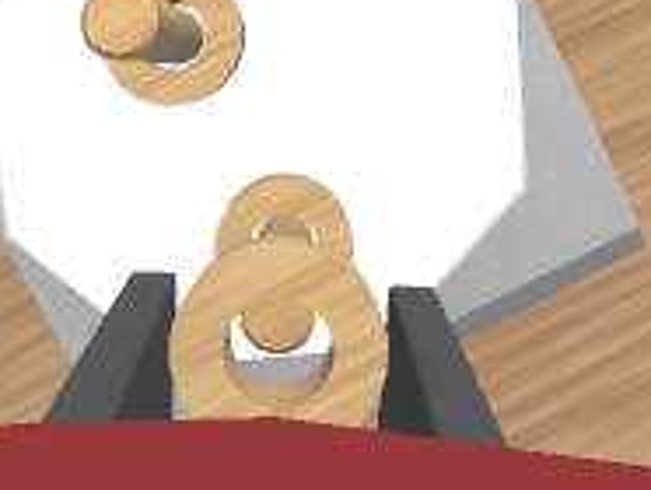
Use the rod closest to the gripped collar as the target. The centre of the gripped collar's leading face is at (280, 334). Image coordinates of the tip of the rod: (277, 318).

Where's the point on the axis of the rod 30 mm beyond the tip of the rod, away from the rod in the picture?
(270, 396)

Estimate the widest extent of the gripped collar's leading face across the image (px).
200 px

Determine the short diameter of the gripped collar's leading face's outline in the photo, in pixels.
197 px

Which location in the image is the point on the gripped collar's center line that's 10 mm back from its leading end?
(278, 352)

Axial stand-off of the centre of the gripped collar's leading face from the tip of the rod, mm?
Unclear from nearly end-on: roughly 0 to 13 mm. A look from the side would help.

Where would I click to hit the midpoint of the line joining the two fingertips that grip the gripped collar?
(278, 359)

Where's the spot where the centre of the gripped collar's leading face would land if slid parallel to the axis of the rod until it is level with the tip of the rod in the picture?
(281, 325)

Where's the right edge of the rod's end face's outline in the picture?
(309, 317)

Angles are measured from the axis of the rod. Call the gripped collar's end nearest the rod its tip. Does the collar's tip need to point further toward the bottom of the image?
No

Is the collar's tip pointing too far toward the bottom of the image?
Yes

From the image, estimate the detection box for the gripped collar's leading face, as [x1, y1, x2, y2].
[181, 234, 380, 431]

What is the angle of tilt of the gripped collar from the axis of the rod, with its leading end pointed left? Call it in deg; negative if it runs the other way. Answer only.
0

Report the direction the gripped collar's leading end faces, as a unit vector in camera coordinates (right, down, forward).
[-0.08, -0.22, 0.97]
